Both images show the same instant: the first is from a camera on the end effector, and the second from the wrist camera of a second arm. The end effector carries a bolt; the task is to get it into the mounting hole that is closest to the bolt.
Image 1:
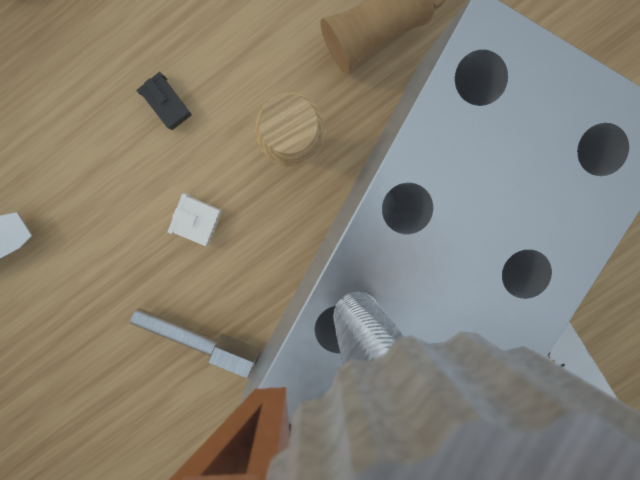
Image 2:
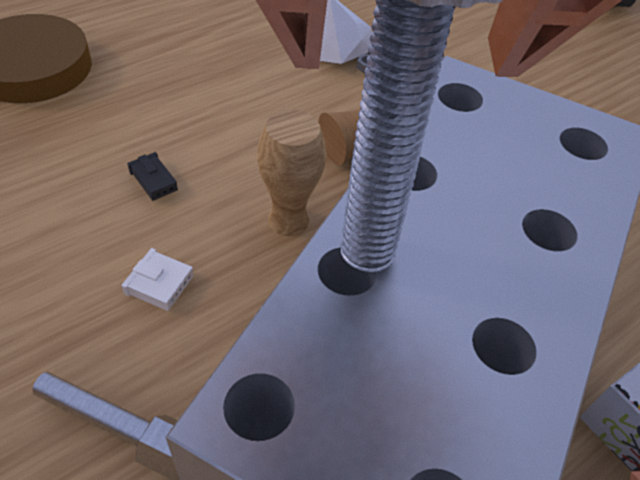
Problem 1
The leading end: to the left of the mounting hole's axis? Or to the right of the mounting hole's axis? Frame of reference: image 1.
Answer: Right

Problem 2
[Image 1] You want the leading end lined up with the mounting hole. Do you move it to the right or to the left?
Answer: Left

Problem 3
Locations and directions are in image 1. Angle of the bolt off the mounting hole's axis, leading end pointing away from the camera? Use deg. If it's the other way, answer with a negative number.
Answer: +4

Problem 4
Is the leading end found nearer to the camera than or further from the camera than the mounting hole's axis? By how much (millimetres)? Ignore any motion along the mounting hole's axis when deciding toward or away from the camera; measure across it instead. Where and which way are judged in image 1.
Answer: 4.0 mm nearer

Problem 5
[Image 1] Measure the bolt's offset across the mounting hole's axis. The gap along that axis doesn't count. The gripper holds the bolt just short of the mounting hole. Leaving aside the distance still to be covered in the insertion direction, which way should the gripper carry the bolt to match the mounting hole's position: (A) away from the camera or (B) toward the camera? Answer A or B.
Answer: A
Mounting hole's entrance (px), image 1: [339, 329]
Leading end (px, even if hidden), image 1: [357, 314]
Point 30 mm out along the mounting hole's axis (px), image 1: [347, 373]
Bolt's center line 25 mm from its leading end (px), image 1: [368, 339]
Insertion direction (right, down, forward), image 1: [-0.01, -0.12, 0.99]
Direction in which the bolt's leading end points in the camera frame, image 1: [-0.01, -0.05, 1.00]
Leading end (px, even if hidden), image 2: [367, 251]
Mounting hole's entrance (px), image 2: [347, 270]
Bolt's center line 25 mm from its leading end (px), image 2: [380, 185]
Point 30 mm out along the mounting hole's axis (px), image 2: [360, 196]
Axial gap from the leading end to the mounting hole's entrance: 1.6 mm
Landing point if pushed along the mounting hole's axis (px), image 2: [367, 255]
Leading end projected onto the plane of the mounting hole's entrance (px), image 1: [356, 313]

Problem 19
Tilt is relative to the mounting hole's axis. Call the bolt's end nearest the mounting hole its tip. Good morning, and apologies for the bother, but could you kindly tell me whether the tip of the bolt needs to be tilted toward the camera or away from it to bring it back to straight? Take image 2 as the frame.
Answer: Away

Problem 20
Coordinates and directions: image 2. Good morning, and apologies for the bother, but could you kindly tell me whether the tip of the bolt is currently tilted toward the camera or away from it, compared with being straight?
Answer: Toward
